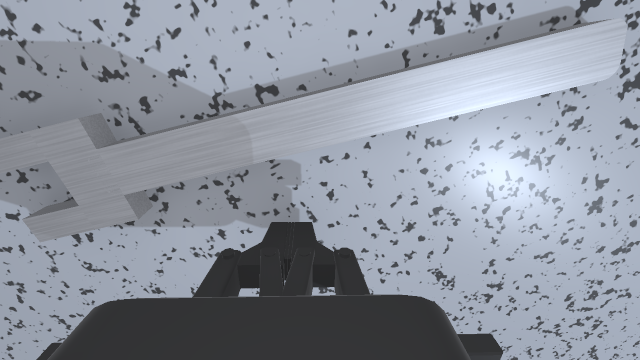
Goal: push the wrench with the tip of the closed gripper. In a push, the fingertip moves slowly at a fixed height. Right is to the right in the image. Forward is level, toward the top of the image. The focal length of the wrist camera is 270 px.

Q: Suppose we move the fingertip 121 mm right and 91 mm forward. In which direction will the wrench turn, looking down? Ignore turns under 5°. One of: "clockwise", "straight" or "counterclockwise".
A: counterclockwise
